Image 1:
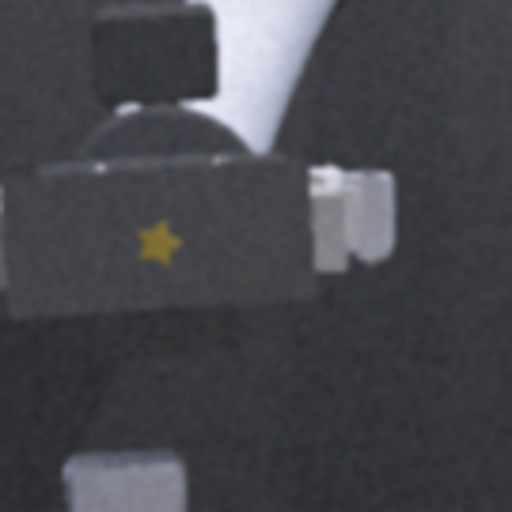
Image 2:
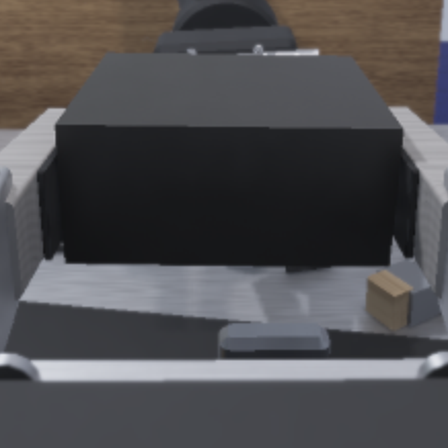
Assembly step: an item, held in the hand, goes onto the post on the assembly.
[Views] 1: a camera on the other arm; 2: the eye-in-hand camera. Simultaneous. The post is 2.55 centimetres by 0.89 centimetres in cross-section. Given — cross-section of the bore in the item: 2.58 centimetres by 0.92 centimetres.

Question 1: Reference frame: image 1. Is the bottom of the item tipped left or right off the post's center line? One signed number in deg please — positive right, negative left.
1
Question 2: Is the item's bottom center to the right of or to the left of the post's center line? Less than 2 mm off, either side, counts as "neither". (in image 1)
Right
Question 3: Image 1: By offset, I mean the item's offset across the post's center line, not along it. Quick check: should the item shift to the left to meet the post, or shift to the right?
It should shift to the left.
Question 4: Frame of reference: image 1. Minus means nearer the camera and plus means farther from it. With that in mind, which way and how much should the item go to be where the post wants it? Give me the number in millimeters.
-1.7 mm
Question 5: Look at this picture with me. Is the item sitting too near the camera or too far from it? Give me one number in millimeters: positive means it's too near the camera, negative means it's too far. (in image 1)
-1.7 mm
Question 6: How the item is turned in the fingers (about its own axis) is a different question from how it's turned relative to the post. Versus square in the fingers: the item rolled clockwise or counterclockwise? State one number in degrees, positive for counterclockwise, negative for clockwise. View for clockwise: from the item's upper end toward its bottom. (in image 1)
0
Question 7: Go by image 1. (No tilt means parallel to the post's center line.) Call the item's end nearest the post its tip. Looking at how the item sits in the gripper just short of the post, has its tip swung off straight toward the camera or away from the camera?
Its tip has swung 2° toward the camera.
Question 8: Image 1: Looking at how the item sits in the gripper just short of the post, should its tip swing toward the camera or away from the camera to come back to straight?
Its tip should swing 2° away from the camera.
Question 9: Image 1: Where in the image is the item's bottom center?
(168, 349)
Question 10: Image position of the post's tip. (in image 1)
(123, 455)
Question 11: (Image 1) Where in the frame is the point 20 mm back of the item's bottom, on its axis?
(161, 256)
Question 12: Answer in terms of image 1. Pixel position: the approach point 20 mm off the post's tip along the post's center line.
(117, 364)
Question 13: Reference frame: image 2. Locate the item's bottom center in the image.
(227, 249)
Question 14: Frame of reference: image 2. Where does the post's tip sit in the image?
(274, 330)
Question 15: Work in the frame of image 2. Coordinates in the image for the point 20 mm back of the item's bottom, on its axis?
(228, 166)
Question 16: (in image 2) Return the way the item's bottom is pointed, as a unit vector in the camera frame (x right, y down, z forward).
[-0.02, 0.95, 0.30]
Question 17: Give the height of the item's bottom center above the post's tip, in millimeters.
22.2 mm
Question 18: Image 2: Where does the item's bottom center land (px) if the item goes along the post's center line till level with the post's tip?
(227, 336)
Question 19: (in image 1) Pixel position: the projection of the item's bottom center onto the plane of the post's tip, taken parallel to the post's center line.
(174, 450)
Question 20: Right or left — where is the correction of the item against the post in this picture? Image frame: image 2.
Right
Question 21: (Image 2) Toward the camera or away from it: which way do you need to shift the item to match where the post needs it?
Away
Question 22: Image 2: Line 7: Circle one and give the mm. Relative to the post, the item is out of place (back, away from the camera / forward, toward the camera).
Forward, toward the camera, 2.5 mm
